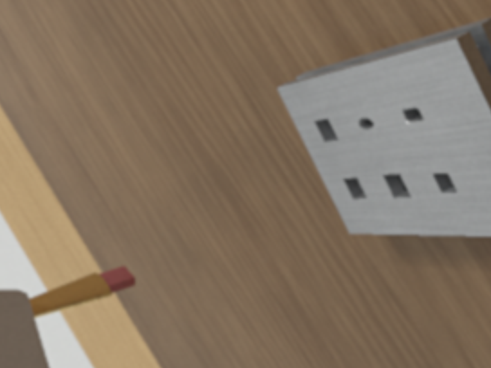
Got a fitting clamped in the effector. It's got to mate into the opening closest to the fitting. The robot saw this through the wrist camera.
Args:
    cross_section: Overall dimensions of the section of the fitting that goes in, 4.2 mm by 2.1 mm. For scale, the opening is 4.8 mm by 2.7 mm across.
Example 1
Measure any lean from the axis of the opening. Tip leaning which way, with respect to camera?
Away from the camera.
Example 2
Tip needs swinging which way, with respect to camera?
Toward the camera.
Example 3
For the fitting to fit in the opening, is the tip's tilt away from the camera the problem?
Yes
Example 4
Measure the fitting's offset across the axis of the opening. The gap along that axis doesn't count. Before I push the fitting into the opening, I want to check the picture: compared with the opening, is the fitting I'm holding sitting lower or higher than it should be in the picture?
higher
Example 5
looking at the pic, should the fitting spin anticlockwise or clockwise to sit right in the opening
anticlockwise
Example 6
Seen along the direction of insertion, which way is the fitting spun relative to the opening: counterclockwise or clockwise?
It's spun clockwise.
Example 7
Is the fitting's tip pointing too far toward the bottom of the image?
Yes
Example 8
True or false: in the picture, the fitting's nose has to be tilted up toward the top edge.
True
